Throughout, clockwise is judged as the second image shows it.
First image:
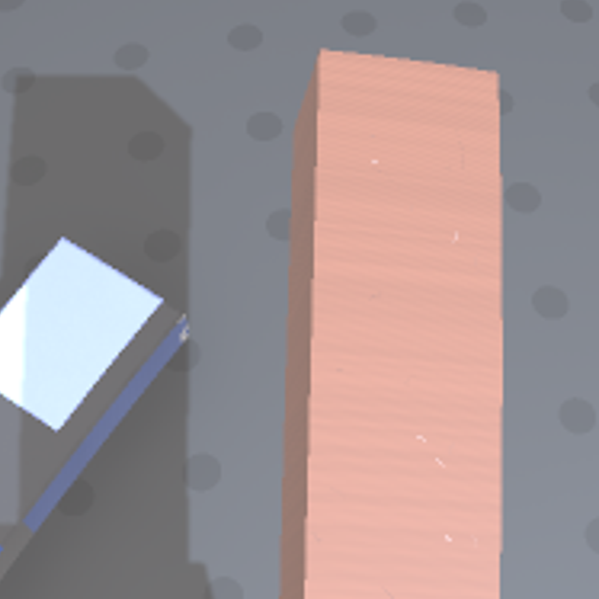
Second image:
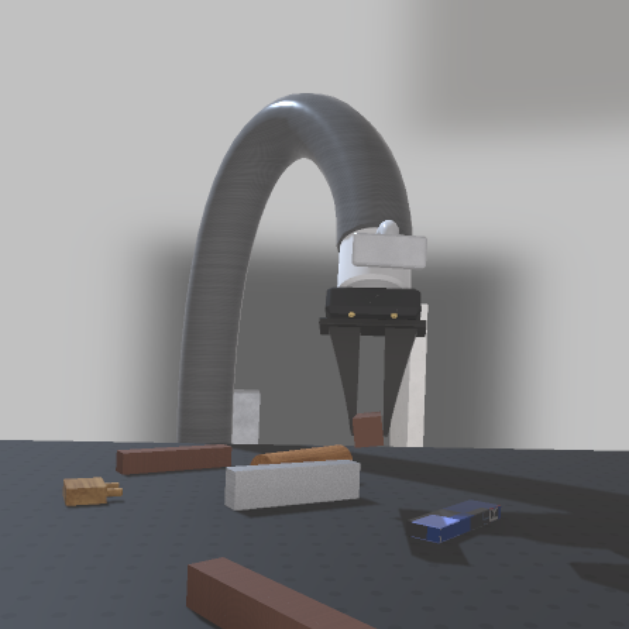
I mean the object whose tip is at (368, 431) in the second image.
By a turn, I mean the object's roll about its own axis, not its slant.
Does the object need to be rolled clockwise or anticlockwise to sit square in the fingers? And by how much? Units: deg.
clockwise, 6.9°
